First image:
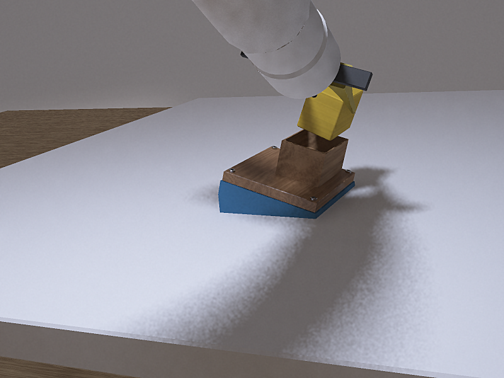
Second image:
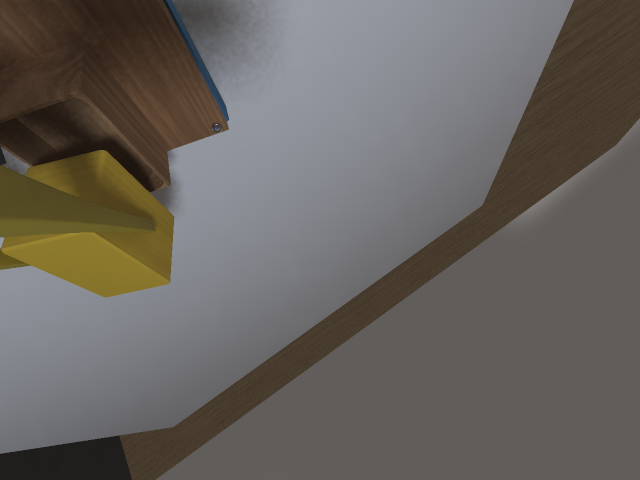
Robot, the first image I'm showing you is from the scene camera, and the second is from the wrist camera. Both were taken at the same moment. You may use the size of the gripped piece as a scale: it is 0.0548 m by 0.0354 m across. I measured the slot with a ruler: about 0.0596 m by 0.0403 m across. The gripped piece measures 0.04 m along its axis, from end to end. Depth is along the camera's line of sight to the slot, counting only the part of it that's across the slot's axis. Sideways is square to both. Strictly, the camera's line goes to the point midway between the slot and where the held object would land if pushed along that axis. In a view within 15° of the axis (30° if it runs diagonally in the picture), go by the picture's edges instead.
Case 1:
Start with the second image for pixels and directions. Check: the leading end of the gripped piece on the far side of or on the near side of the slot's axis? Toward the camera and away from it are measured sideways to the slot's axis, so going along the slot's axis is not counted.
far side
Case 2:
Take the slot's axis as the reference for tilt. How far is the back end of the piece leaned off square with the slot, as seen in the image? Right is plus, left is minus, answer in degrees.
-7°
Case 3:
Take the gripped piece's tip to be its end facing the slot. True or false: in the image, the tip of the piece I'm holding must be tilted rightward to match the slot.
False
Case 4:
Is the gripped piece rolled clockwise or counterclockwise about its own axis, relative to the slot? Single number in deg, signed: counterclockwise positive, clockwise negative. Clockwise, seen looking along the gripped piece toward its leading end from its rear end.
0
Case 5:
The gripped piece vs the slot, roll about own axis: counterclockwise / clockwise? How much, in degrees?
0°
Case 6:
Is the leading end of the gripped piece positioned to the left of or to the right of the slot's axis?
right
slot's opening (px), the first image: (316, 139)
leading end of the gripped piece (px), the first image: (323, 127)
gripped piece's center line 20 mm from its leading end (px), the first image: (330, 107)
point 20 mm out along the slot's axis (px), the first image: (320, 119)
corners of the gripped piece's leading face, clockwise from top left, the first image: (297, 126), (318, 114), (348, 127), (329, 141)
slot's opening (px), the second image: (89, 161)
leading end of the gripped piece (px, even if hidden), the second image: (111, 195)
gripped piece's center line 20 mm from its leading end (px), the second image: (104, 230)
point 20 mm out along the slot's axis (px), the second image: (88, 196)
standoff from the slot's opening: 9.4 mm
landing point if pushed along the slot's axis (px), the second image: (110, 180)
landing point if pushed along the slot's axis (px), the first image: (321, 136)
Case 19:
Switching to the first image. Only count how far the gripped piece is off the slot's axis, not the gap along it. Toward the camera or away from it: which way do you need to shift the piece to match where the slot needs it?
Toward
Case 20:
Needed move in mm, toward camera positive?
13.5 mm
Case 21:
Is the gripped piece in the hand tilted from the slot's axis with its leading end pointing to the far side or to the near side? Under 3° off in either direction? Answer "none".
far side
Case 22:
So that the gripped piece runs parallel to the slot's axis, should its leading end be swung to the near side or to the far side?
near side
